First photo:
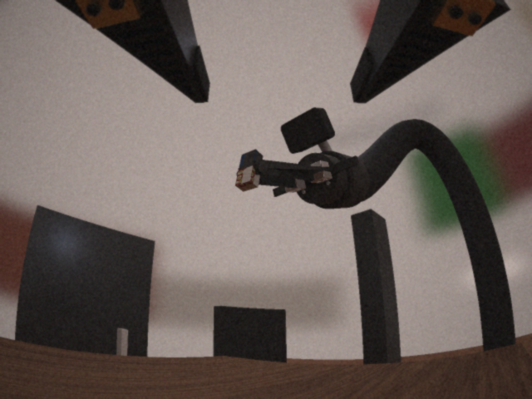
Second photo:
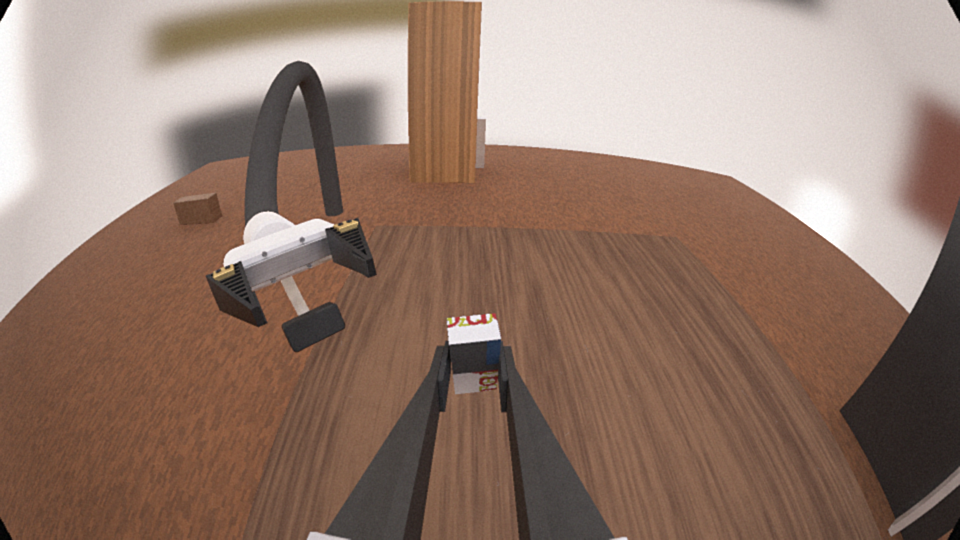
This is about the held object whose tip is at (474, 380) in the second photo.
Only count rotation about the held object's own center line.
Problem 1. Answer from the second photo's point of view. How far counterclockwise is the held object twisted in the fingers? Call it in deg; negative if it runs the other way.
8

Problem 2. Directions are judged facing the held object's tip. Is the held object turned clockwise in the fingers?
Yes

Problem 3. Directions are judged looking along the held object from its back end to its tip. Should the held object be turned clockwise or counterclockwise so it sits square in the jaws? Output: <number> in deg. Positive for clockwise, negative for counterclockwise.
8
